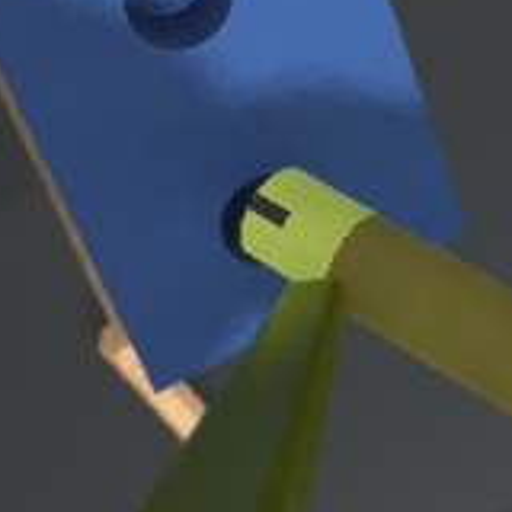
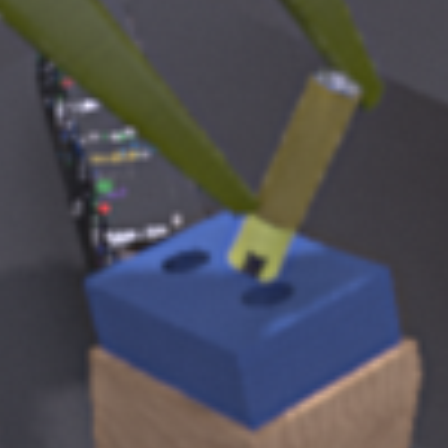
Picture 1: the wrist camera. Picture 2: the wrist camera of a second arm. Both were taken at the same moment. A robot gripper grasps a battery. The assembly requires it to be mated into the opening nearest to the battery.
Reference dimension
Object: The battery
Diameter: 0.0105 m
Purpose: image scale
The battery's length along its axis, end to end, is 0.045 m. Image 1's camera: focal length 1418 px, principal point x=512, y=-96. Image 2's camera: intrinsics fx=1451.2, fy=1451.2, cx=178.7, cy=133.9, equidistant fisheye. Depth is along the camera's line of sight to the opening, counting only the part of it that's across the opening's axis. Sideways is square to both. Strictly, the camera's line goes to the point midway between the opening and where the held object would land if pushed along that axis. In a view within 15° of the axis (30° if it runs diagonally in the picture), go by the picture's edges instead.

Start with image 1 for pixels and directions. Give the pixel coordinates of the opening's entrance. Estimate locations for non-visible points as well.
x=269, y=219
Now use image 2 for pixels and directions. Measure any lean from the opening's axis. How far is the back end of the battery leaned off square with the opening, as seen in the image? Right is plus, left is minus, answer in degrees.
33.8°
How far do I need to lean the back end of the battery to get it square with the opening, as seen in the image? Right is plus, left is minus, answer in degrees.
-33.8°
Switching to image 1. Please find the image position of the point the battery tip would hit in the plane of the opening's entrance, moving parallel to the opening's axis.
x=259, y=189
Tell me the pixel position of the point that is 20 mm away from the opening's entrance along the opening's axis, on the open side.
x=322, y=308
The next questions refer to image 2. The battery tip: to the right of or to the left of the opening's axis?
Left
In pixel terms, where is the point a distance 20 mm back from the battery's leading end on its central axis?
x=289, y=185
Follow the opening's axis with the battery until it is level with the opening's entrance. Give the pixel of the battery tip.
x=255, y=288
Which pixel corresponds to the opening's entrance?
x=267, y=294
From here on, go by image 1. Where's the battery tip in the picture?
x=271, y=209
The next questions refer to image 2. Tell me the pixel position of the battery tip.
x=251, y=267
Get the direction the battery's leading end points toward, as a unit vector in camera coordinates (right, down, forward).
[-0.37, 0.87, 0.33]
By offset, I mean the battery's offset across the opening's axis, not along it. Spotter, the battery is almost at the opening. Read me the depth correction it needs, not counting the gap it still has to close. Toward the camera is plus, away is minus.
+3.7 mm
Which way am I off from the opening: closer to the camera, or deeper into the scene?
Deeper into the scene.
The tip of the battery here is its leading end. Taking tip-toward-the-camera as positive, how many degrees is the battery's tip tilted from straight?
-2.7 degrees
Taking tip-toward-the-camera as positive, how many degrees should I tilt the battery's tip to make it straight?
2.7 degrees
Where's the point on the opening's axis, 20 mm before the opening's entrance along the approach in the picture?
x=249, y=207
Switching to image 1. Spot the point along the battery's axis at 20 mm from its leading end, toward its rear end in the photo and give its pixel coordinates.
x=414, y=293
